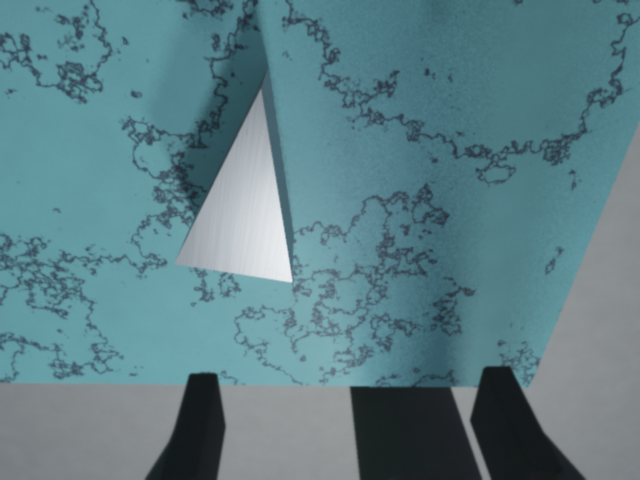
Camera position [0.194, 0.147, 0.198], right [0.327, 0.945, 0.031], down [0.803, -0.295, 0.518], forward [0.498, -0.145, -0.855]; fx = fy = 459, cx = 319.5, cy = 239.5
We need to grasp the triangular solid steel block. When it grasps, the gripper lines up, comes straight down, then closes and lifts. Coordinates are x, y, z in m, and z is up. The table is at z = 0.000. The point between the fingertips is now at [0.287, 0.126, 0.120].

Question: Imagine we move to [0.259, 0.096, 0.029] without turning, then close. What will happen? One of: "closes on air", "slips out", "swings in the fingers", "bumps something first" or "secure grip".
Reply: secure grip

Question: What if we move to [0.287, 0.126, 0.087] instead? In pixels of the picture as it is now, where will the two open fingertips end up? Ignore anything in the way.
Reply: [239, 313] and [443, 309]

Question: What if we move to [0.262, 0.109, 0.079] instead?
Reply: [159, 252] and [367, 249]
